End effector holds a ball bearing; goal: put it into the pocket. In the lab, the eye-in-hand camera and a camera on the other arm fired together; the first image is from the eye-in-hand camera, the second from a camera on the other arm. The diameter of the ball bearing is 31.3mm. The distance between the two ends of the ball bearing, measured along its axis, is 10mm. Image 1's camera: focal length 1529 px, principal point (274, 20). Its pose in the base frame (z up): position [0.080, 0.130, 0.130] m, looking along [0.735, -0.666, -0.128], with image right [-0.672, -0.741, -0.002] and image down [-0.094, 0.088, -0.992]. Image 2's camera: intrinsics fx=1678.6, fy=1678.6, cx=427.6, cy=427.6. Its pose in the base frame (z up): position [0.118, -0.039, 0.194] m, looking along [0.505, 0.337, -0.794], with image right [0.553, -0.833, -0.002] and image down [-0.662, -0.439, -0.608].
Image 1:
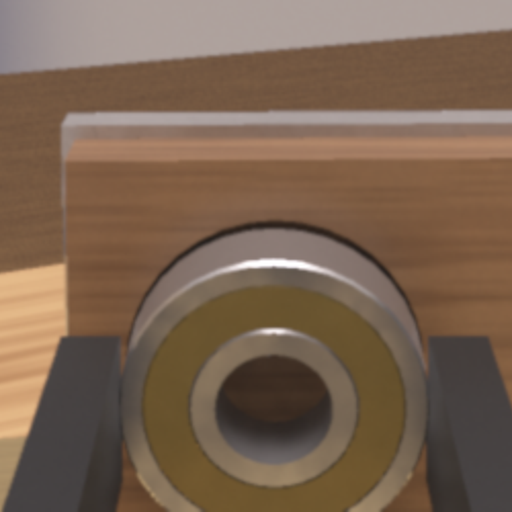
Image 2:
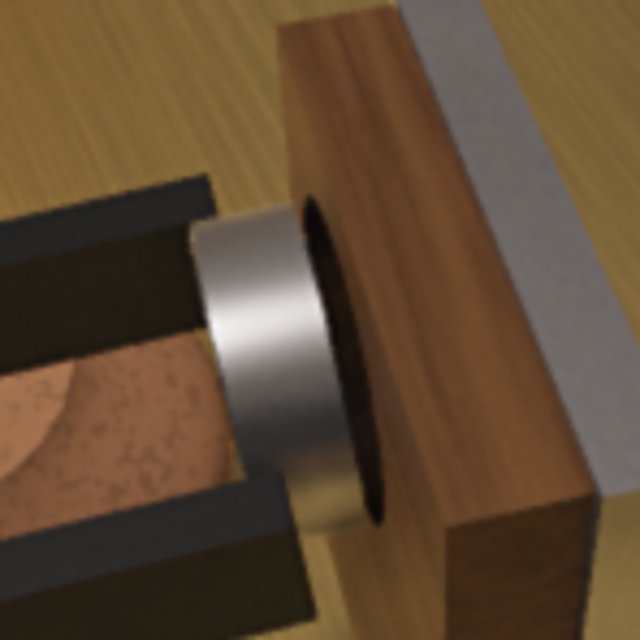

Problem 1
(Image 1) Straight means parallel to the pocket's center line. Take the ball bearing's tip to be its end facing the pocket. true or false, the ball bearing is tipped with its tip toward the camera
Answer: true
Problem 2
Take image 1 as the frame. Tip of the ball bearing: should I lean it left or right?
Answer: Left.
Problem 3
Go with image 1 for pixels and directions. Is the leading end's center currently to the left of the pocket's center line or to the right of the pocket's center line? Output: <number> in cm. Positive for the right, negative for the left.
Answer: 0.0
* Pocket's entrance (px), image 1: (274, 365)
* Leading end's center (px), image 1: (275, 369)
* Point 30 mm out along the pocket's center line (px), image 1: (282, 486)
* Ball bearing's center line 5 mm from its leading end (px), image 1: (274, 390)
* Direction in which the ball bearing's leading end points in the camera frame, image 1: [0.01, -0.20, 0.98]
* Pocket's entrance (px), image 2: (342, 362)
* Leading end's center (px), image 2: (328, 364)
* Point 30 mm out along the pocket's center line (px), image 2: (23, 429)
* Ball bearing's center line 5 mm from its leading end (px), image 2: (276, 376)
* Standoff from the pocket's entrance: 0.1 cm
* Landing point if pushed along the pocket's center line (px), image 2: (342, 361)
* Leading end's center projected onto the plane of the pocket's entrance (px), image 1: (274, 365)
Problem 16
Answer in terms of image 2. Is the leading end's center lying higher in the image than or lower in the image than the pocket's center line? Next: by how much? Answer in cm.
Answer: 0.0 cm
